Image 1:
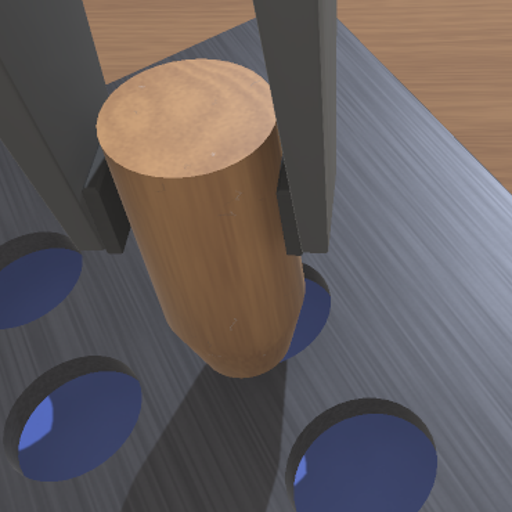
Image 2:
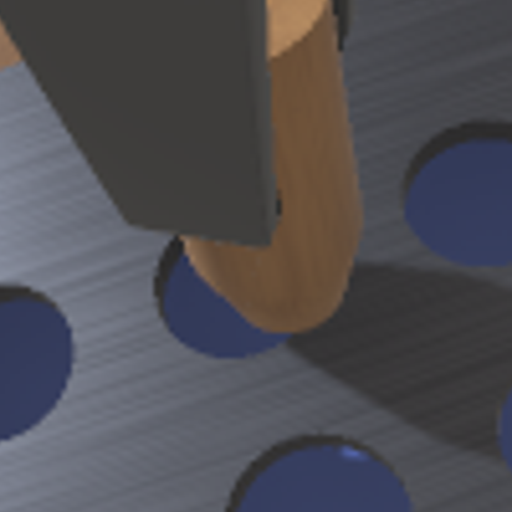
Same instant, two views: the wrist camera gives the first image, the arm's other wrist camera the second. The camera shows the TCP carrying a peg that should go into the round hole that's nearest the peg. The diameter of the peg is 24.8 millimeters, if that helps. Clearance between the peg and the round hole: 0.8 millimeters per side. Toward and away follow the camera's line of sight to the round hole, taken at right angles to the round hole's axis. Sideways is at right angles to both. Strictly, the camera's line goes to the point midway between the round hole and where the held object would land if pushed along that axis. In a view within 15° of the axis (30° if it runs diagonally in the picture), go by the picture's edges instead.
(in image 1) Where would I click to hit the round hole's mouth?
(265, 310)
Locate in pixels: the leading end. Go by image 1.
(246, 340)
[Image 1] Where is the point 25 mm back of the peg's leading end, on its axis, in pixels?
(224, 256)
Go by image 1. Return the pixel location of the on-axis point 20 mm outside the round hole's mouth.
(235, 246)
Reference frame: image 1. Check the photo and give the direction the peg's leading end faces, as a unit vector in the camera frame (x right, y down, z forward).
[-0.02, 0.64, 0.77]
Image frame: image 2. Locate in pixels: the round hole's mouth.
(237, 277)
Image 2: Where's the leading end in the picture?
(289, 285)
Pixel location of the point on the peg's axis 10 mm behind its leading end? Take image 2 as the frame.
(278, 244)
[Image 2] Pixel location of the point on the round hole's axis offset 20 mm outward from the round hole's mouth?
(204, 212)
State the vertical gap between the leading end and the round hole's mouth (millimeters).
3.9
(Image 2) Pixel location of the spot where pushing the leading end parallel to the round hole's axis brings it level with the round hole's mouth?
(293, 296)
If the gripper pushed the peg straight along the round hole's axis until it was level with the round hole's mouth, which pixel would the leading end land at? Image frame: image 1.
(252, 351)
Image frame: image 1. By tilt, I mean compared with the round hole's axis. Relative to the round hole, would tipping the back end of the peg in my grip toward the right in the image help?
No
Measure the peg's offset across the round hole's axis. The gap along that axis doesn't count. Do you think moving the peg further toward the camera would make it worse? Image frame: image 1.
Yes
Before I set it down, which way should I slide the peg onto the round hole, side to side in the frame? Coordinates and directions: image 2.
Left
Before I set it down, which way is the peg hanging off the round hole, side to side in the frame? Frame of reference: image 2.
Right
